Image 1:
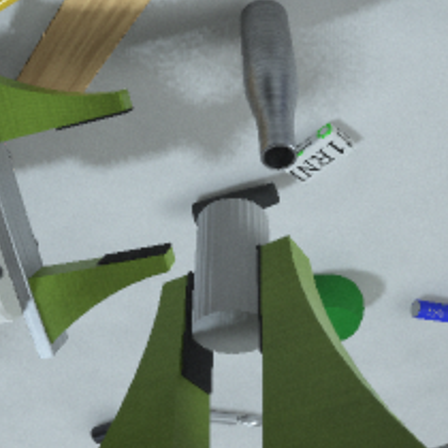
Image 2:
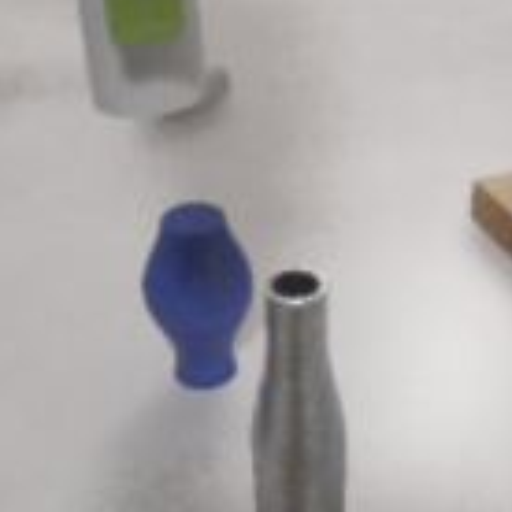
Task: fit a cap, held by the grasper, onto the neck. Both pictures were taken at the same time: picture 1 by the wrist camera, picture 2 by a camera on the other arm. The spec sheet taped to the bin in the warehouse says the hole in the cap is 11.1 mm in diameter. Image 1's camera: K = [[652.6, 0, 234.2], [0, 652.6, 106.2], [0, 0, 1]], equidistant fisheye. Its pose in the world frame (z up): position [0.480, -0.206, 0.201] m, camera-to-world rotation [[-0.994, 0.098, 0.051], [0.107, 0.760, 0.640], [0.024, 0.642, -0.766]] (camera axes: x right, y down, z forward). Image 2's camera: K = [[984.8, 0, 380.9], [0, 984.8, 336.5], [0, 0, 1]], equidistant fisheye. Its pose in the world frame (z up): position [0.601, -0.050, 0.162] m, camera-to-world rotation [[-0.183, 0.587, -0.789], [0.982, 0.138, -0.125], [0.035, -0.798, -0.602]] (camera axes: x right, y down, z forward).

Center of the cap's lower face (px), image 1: [233, 222]
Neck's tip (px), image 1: [278, 157]
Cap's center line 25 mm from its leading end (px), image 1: [232, 320]
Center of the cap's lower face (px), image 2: [149, 94]
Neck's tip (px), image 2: [295, 284]
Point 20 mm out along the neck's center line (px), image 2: [293, 169]
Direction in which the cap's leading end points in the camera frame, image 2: [0.02, 0.79, 0.61]
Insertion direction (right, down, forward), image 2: [-0.04, 0.80, 0.60]
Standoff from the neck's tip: 35.1 mm
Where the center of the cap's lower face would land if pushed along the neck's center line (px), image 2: [170, 311]
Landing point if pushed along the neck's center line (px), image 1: [230, 115]
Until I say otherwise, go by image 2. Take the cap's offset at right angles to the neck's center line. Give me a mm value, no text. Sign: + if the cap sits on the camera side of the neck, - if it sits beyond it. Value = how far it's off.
5.1
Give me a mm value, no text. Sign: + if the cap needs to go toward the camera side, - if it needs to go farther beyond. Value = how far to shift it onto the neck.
-5.1
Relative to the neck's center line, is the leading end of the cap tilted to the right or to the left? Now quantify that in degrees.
Right, 3.0 deg
